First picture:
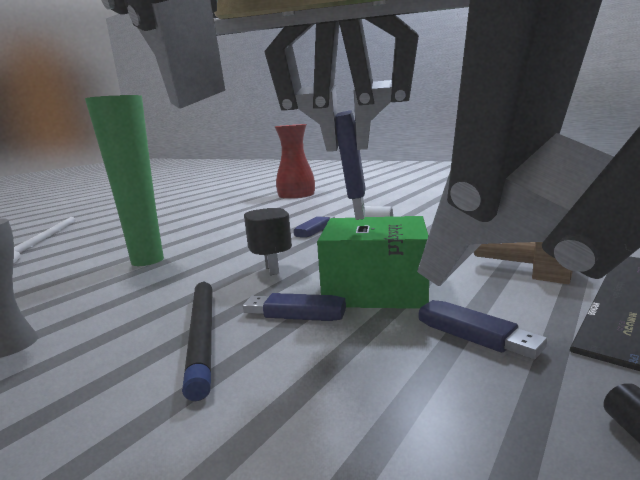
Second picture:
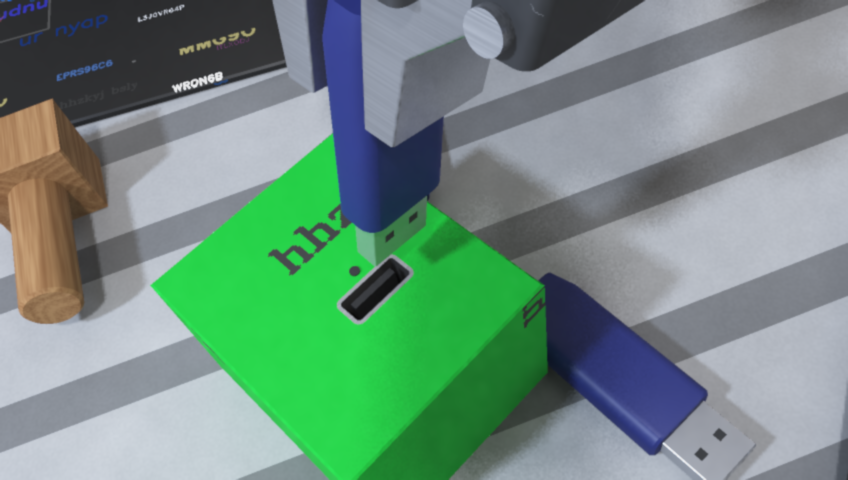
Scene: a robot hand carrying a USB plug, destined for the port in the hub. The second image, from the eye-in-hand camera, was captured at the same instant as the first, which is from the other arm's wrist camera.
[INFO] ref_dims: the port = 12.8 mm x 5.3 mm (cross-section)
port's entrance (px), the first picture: (362, 229)
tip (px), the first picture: (360, 215)
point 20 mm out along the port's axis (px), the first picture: (361, 192)
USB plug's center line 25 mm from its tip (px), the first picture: (352, 169)
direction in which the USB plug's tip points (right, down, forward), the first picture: [0.19, 0.90, 0.40]
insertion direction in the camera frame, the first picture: [0.07, 0.95, 0.30]
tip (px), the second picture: (392, 238)
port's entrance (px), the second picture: (375, 288)
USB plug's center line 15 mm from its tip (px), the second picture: (391, 182)
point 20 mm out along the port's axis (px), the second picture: (350, 225)
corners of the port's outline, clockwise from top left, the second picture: (339, 304), (390, 256), (411, 272), (359, 322)
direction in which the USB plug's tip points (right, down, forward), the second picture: [-0.02, 0.56, 0.83]
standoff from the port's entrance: 9.3 mm
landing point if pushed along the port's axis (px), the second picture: (401, 267)
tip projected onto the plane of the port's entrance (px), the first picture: (361, 232)

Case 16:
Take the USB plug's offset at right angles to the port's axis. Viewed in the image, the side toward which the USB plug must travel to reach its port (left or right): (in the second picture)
Left

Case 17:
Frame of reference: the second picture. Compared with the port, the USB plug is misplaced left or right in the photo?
Right

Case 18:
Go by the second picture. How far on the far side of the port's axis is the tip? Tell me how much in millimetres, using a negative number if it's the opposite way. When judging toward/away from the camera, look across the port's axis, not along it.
+2.4

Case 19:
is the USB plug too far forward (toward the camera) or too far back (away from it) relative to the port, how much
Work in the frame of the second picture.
too far back, 2.4 mm

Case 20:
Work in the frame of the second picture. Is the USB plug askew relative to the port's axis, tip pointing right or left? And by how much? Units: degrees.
left, 9 degrees

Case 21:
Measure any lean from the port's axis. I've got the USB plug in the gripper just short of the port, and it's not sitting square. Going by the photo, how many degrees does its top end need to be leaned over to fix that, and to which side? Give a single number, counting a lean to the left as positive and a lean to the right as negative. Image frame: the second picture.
9°
